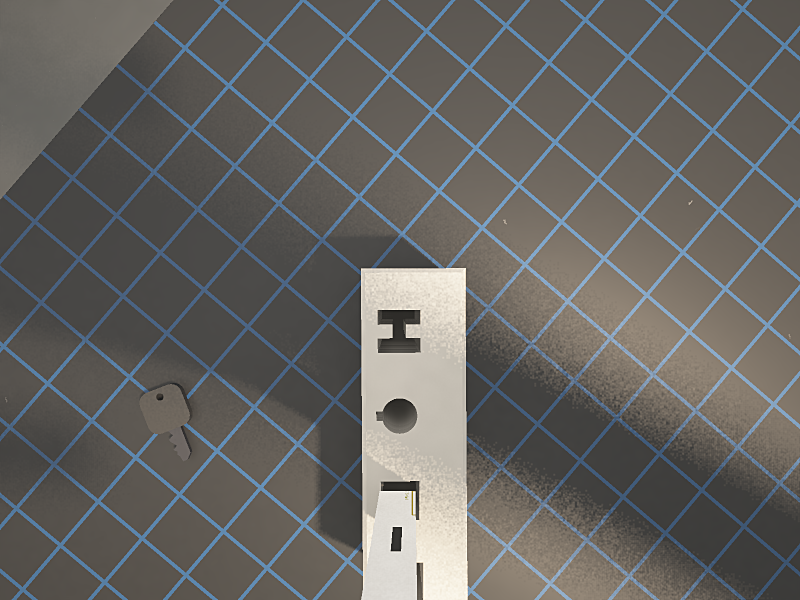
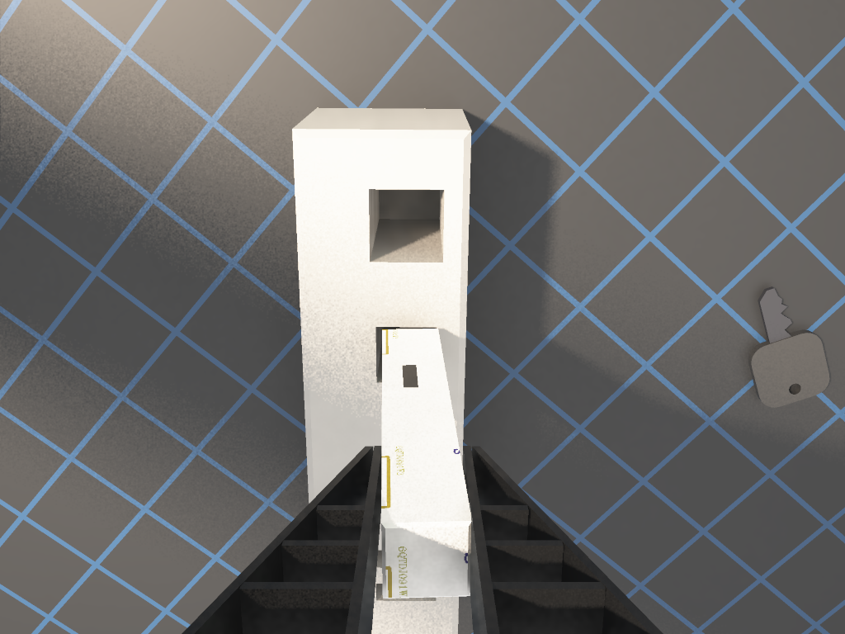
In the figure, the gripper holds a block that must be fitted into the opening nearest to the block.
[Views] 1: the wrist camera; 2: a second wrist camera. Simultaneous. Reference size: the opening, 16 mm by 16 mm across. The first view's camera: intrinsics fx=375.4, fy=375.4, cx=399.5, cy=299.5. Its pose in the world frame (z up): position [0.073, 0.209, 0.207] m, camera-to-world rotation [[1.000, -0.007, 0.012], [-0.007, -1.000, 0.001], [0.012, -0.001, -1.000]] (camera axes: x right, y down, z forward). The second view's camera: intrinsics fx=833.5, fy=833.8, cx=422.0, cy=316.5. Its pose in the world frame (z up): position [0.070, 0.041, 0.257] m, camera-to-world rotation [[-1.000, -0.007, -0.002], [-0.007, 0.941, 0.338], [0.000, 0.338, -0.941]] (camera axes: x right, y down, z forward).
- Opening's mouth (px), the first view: [400, 500]
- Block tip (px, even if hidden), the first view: [397, 507]
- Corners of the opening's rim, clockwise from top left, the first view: [380, 481], [419, 481], [419, 519], [380, 520]
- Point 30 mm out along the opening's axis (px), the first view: [401, 548]
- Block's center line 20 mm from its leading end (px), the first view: [395, 539]
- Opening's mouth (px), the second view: [406, 355]
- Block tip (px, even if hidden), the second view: [410, 354]
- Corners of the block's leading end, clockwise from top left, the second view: [384, 330], [435, 329], [435, 376], [385, 377]
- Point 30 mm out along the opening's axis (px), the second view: [403, 404]
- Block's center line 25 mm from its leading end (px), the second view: [413, 394]
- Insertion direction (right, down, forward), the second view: [0.00, -0.34, 0.94]
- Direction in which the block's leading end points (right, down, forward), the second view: [-0.04, -0.33, 0.94]
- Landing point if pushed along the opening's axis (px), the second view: [410, 350]
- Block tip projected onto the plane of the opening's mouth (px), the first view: [397, 504]
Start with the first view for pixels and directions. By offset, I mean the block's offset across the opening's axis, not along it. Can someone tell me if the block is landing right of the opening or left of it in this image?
It's landing left of it.
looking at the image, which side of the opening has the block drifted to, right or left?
left
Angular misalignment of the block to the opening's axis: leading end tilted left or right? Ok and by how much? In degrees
3 degrees right
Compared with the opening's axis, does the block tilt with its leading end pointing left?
No
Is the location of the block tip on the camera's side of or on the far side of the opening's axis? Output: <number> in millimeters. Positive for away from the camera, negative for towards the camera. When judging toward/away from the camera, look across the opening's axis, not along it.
1.5
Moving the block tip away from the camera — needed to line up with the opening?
No
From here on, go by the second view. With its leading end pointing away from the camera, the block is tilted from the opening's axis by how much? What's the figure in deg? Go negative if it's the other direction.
0
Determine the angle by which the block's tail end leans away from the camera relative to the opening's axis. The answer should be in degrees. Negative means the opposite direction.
0
